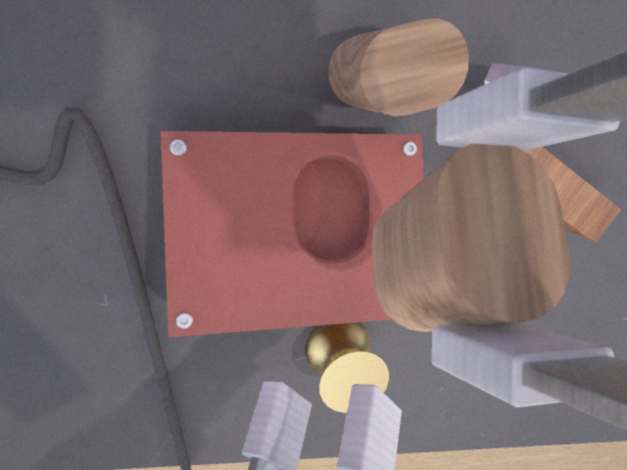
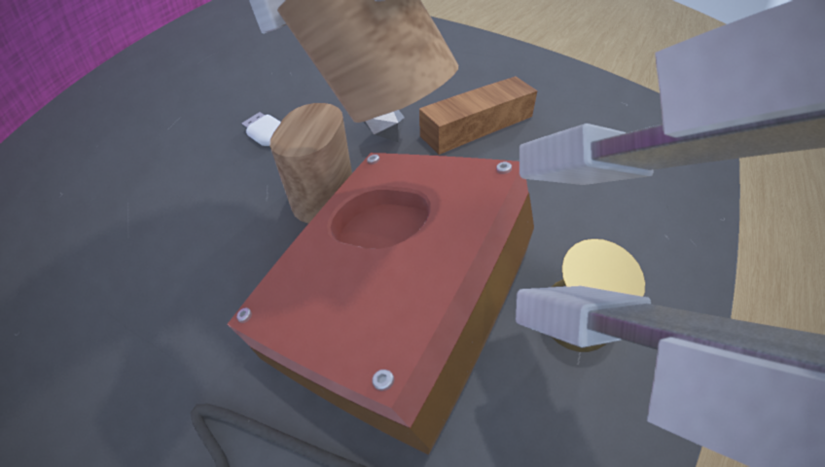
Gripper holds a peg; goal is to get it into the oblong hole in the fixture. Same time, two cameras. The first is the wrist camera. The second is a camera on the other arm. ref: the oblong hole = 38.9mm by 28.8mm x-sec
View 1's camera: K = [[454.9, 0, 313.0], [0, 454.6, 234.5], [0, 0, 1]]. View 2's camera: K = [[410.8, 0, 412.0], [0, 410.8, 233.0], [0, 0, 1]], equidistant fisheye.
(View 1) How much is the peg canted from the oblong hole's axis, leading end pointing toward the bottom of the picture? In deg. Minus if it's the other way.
+15
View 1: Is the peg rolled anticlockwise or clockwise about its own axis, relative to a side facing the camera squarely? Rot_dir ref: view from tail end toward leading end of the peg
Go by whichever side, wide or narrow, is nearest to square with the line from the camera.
clockwise
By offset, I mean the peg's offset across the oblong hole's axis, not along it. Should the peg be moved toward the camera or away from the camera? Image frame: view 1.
toward the camera
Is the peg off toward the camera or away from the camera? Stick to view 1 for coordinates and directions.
away from the camera
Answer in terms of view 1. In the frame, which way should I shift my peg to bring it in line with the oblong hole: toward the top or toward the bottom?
top
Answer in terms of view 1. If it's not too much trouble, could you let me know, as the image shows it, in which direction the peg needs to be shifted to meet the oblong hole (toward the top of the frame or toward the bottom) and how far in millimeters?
Toward the top of the frame, 17.3 mm
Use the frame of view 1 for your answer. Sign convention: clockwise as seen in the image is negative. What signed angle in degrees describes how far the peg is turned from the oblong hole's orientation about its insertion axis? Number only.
-3
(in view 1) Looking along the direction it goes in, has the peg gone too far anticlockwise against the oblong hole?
No
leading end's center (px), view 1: [418, 264]
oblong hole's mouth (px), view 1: [333, 207]
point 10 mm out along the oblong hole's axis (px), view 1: [340, 206]
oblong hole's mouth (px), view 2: [376, 214]
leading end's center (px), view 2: [403, 92]
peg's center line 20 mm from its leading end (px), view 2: [367, 36]
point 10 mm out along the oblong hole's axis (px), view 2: [366, 193]
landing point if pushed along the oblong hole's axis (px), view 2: [438, 193]
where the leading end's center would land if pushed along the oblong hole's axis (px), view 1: [371, 255]
